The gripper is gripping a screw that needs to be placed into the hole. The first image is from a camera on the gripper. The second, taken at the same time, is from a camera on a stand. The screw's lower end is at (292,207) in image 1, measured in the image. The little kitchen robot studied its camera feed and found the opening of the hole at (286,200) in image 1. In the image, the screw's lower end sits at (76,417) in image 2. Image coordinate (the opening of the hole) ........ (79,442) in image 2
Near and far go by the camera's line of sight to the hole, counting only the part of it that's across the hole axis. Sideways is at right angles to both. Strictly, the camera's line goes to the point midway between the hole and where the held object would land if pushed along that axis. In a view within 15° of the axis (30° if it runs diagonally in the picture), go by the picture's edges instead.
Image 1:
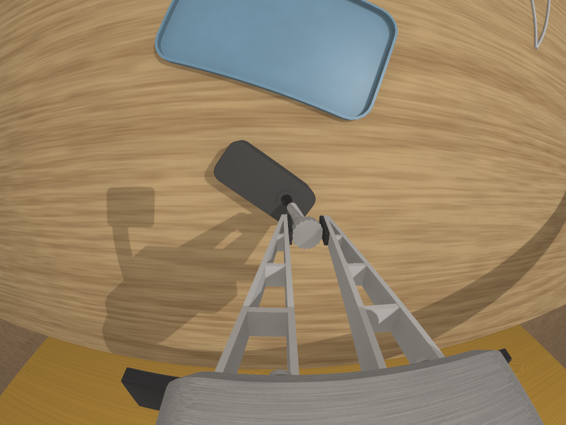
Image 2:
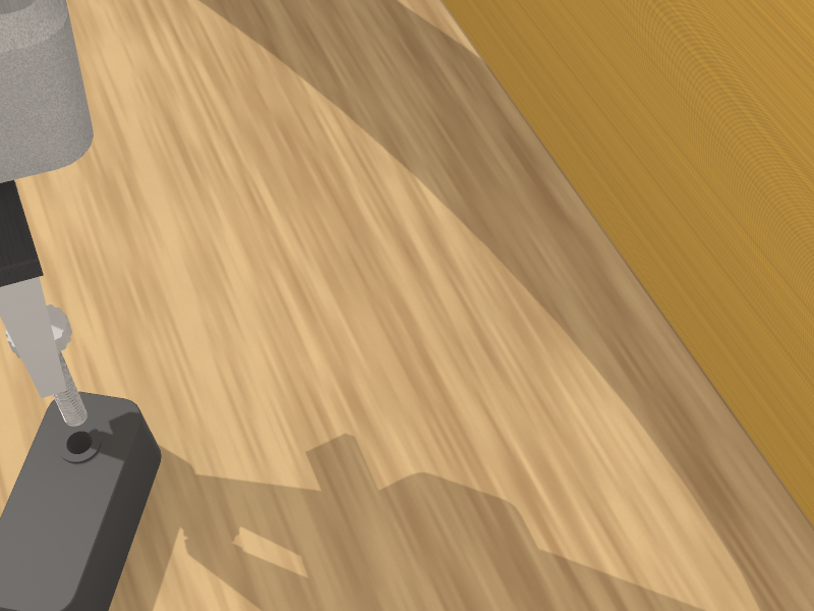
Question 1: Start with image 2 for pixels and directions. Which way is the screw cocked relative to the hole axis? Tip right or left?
Left
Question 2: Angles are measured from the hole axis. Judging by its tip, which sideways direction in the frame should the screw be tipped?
Right
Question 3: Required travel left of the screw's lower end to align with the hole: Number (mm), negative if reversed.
+3.6
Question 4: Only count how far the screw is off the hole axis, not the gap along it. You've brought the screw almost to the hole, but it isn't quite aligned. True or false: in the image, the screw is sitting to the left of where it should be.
False
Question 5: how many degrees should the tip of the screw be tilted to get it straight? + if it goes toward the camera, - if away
-5.2°
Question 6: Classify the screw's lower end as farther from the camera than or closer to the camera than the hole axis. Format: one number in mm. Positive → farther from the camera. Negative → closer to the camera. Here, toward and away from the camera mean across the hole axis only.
+2.8
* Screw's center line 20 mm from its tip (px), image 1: (297,216)
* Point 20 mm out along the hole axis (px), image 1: (288,206)
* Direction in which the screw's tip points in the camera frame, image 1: [-0.16, -0.35, 0.93]
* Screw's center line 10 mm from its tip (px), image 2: (68,400)
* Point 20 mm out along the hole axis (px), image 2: (62,415)
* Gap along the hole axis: 10.3 mm
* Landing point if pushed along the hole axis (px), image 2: (84,431)
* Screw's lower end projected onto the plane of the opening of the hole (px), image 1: (290,203)
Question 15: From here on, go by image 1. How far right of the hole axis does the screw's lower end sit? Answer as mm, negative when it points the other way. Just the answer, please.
+3.5
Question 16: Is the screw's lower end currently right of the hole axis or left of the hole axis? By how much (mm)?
3.5 mm right
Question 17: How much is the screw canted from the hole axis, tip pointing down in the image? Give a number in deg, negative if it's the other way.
-3.9
